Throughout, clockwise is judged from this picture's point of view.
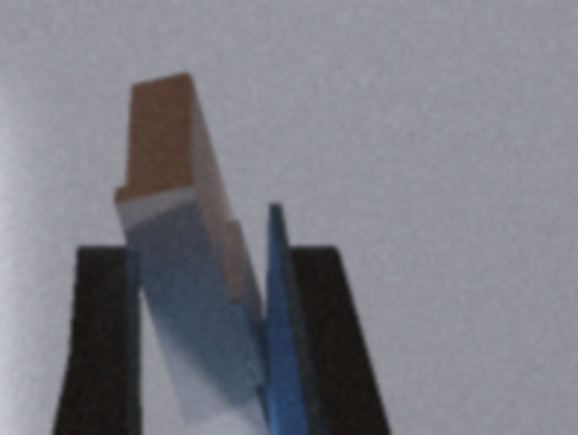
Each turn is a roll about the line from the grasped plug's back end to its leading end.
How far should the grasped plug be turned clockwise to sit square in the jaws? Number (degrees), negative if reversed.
+16

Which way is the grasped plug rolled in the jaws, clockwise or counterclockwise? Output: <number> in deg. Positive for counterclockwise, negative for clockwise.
+16

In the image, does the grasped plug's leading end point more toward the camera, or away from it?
Away
